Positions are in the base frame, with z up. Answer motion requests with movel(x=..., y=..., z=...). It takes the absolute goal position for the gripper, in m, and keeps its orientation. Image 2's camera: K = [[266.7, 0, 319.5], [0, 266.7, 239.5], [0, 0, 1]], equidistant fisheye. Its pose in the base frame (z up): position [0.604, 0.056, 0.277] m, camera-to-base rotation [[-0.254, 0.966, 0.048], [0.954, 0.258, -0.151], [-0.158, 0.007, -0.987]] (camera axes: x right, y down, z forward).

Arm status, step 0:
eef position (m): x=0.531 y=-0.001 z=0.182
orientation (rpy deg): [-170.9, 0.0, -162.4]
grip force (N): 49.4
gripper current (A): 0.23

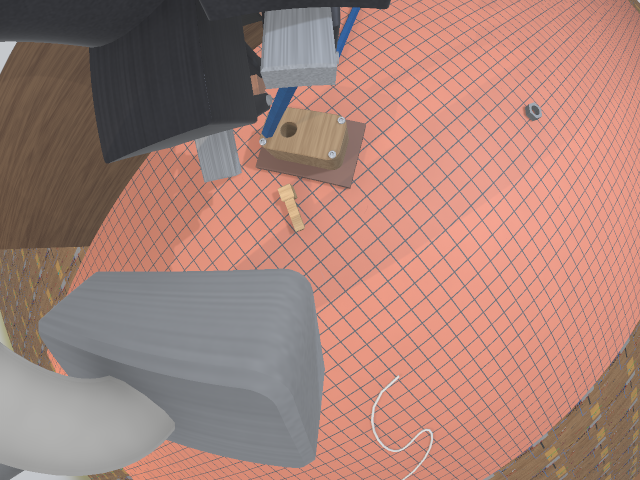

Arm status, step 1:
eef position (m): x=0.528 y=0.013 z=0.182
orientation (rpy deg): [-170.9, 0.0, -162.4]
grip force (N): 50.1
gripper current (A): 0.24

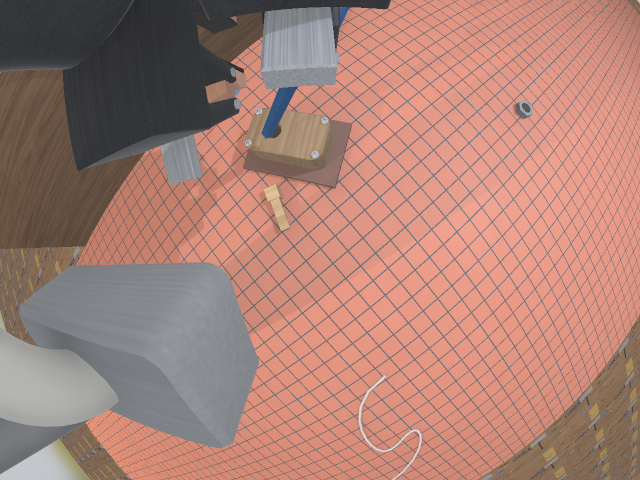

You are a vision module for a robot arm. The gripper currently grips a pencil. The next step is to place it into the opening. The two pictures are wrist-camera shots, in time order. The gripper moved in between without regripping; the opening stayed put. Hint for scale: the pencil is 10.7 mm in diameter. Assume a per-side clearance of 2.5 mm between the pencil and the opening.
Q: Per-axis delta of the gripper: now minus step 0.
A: x=-0.003 y=0.014 z=0.000
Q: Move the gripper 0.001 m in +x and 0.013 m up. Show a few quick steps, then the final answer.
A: Now at x=0.528 y=0.013 z=0.182
Move by x=0.001 y=0.000 z=0.013
x: 0.528 + 0.001 = 0.529
y: 0.013 + 0.000 = 0.013
z: 0.182 + 0.013 = 0.195
So: movel(x=0.529, y=0.013, z=0.195)
